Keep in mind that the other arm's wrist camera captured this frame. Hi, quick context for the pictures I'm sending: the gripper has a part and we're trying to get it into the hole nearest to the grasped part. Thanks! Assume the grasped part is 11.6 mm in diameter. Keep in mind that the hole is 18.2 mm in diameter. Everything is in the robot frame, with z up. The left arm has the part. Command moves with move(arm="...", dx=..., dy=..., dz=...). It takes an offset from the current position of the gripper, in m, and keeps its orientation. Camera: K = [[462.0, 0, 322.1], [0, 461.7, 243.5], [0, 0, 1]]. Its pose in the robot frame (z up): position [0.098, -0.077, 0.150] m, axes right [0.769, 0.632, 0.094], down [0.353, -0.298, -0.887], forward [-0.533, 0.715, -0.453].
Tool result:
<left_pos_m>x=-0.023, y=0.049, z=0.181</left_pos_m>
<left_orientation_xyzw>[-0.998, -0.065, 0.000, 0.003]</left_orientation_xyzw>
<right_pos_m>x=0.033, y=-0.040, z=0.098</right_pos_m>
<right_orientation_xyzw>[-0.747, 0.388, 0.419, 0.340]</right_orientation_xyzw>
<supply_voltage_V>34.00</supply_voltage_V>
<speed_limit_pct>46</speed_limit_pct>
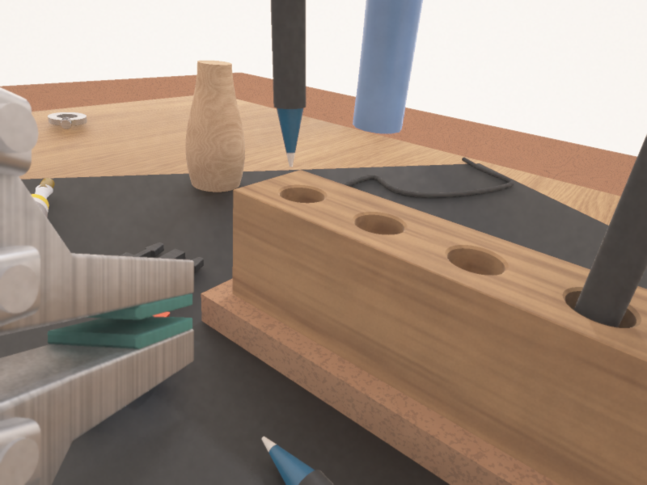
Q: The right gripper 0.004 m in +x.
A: move(arm="right", dx=0.004, dy=0.000, dz=0.000)
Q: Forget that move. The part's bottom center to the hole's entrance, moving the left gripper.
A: move(arm="left", dx=0.000, dy=0.008, dz=-0.013)
